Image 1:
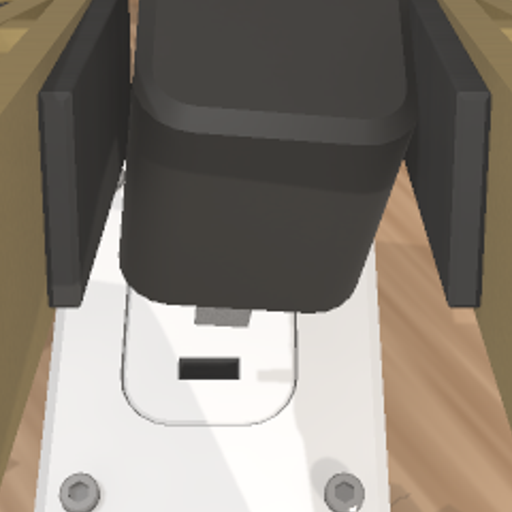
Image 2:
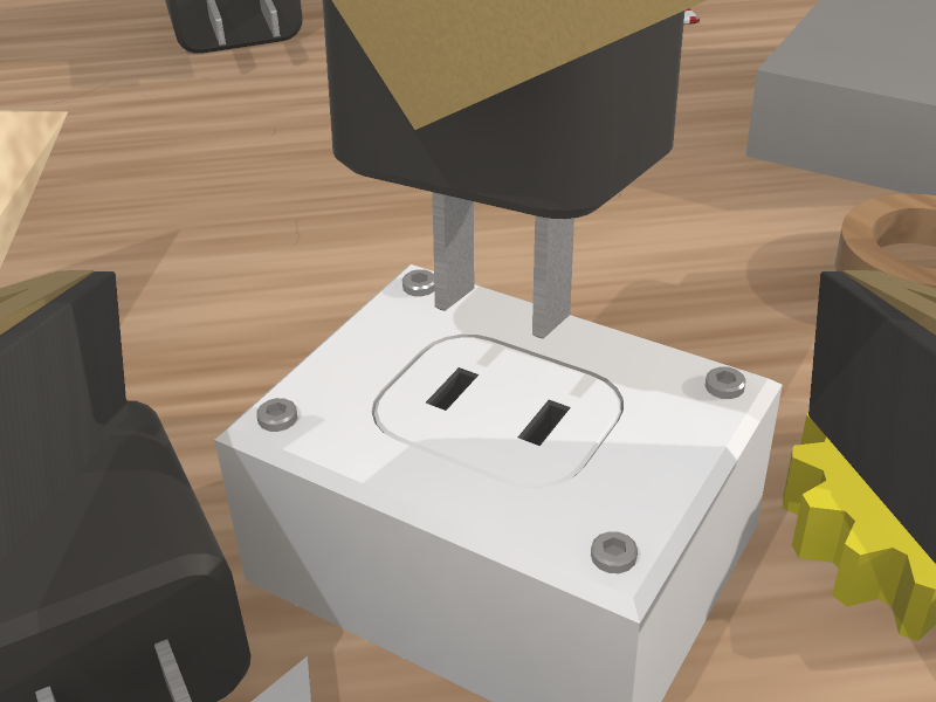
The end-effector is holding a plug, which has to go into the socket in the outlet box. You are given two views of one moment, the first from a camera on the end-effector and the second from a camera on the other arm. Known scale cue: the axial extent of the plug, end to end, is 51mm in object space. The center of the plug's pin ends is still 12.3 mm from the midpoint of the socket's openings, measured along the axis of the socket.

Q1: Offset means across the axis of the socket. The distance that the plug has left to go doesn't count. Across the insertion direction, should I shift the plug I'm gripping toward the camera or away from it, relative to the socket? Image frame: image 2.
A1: I should shift it toward the camera.
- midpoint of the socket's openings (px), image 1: [210, 322]
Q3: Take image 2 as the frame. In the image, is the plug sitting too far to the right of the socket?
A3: Yes
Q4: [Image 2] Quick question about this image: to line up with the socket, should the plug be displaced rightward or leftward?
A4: It should be displaced leftward.
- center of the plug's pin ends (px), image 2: [502, 313]
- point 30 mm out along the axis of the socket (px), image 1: [201, 201]
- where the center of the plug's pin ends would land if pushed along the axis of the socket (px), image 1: [224, 320]
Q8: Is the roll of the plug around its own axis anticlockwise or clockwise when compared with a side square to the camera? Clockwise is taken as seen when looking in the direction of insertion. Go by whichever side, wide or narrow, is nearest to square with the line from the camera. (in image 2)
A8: clockwise
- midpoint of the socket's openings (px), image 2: [497, 405]
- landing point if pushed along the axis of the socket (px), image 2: [503, 396]
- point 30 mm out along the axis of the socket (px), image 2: [493, 186]
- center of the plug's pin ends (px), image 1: [221, 275]
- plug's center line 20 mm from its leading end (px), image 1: [240, 181]
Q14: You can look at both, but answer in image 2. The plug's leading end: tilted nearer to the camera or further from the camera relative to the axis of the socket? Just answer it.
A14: nearer
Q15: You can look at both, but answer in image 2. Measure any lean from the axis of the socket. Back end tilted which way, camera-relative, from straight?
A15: Away from the camera.
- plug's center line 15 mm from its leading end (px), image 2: [503, 191]
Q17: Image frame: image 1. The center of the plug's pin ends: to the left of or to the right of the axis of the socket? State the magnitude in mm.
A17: 2 mm right
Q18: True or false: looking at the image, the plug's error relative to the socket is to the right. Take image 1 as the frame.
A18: True
